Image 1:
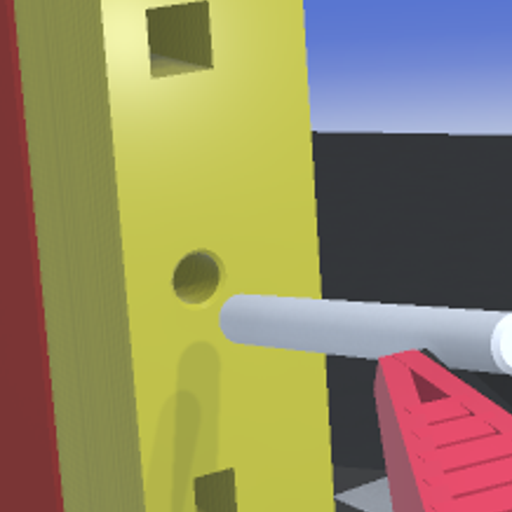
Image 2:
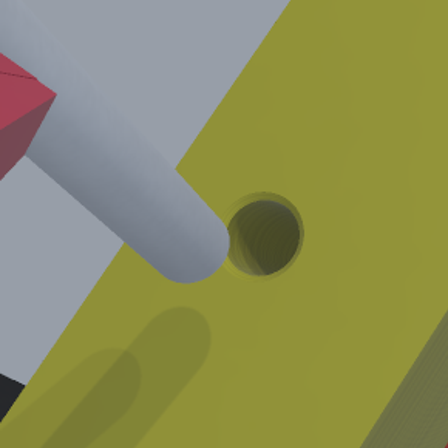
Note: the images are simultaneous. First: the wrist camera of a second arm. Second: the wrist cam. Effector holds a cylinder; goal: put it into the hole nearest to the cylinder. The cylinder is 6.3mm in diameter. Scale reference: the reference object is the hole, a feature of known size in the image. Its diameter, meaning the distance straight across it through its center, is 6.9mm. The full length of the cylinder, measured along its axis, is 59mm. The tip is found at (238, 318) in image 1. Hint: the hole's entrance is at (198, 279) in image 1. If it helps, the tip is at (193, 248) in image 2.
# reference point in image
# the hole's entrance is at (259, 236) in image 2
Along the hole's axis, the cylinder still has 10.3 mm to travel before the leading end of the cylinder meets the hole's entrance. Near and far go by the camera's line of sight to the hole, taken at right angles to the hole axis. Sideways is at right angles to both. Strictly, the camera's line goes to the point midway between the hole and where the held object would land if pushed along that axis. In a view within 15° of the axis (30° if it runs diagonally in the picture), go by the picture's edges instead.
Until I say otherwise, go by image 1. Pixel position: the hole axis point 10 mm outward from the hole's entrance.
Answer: (236, 296)
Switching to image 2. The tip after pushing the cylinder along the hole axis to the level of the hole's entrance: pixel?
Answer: (241, 264)
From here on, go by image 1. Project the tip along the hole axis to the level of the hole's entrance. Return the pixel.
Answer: (200, 300)
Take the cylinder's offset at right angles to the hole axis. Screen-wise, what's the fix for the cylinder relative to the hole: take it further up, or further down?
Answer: Take it further up on the screen.
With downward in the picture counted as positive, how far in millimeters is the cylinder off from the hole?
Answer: +2 mm
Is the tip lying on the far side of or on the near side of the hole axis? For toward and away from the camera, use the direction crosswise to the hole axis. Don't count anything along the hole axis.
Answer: far side
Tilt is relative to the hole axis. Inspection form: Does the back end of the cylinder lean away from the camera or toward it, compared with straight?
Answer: The back end leans 5.5° toward the camera.
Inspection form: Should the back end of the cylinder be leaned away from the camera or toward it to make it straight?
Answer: The back end should be leaned 5.5° away from the camera.
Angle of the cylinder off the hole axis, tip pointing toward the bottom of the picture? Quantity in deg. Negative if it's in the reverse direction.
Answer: 9.3
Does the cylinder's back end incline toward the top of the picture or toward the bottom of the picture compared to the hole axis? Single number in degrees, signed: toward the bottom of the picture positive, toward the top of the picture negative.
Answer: -9.3
